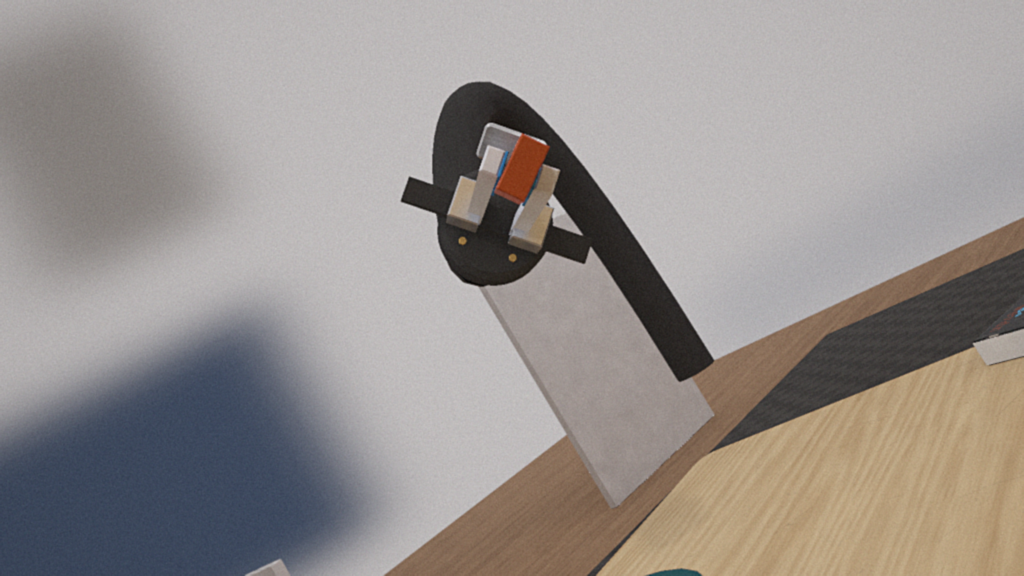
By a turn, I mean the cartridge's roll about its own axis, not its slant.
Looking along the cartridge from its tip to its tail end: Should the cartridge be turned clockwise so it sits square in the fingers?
No
